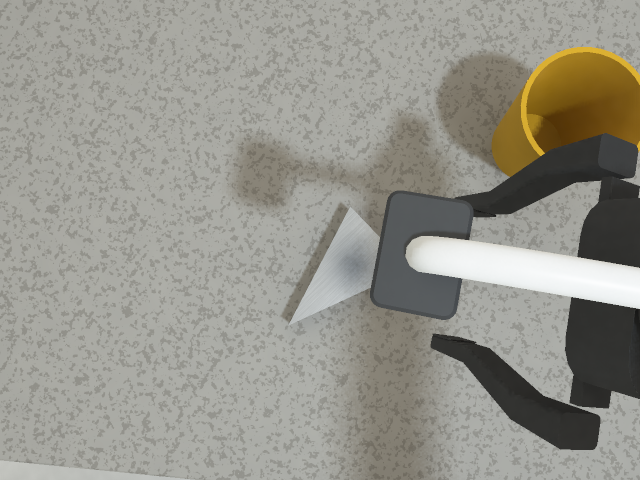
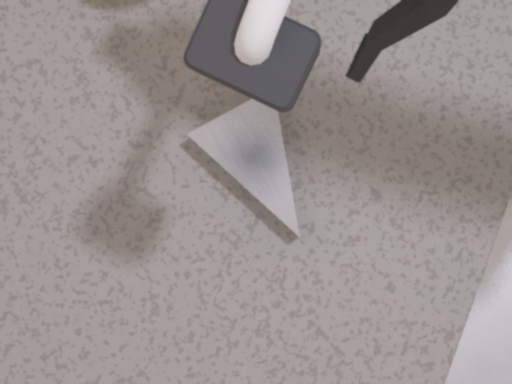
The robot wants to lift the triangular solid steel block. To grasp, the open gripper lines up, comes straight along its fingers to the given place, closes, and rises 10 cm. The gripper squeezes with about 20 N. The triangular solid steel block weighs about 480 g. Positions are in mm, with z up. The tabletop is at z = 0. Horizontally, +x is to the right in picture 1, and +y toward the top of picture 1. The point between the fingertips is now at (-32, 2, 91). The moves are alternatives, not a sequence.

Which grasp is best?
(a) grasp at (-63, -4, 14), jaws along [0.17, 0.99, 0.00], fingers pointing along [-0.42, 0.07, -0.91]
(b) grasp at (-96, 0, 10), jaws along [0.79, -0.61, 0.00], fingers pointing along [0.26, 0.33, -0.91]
(b)
